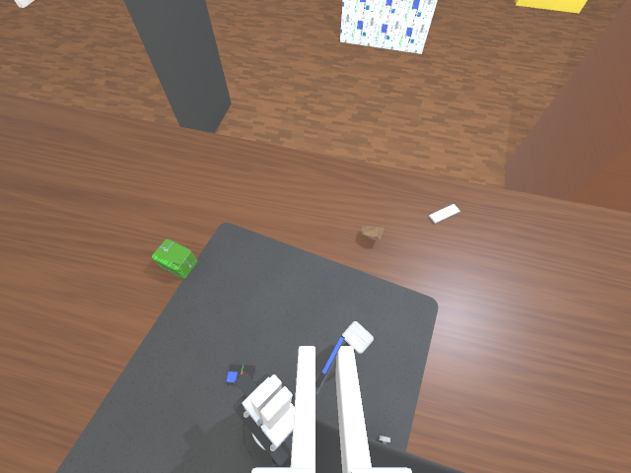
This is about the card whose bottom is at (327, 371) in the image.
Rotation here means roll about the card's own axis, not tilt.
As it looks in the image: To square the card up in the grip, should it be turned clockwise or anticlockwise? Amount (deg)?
Anticlockwise, 30 degrees
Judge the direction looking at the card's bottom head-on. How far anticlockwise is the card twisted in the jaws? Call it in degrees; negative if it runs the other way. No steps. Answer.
30
